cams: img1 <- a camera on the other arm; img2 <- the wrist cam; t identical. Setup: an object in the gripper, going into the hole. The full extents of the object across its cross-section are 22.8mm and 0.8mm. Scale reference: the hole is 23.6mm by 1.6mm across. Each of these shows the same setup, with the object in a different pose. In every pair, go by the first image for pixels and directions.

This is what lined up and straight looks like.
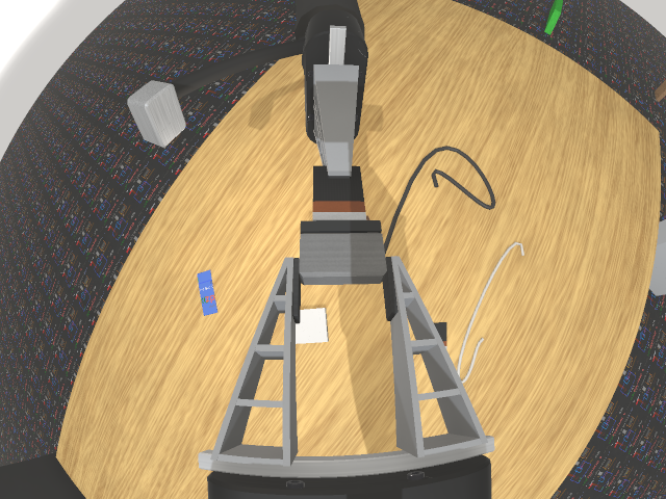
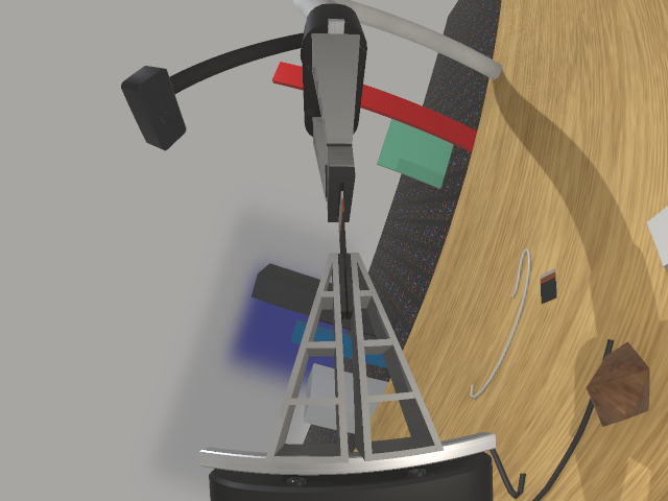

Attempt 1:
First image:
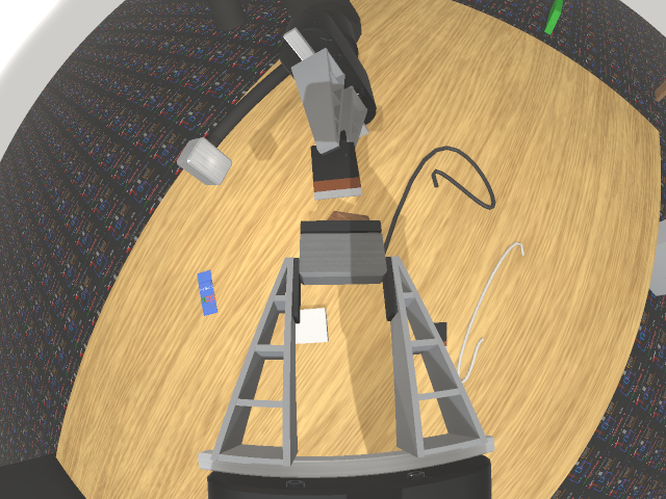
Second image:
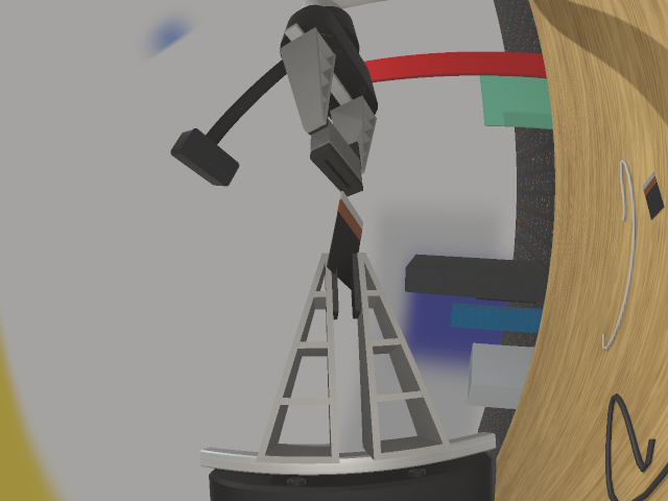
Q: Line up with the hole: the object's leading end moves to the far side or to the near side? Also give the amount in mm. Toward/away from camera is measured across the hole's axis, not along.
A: 5.9 mm to the near side
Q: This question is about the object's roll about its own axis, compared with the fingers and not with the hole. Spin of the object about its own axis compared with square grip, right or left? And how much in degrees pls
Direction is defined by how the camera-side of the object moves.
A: 28° right
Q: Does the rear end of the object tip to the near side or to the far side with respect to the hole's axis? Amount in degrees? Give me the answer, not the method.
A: 11° to the near side
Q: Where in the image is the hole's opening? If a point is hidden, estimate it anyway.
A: (340, 227)
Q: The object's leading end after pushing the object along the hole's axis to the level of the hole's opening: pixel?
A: (340, 235)
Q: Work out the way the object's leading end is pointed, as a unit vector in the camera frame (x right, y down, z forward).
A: [0.10, 0.95, -0.30]
